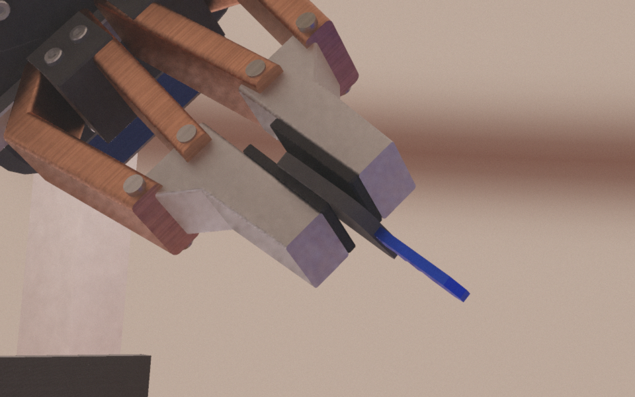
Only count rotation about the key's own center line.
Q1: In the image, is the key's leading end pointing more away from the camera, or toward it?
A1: Toward

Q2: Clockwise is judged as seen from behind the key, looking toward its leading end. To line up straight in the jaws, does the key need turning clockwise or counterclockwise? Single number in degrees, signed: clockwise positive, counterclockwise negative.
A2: -9

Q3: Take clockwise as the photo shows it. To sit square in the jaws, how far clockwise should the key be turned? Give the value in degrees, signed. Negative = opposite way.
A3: +9

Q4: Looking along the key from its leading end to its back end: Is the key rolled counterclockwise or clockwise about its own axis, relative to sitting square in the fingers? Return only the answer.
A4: Counterclockwise
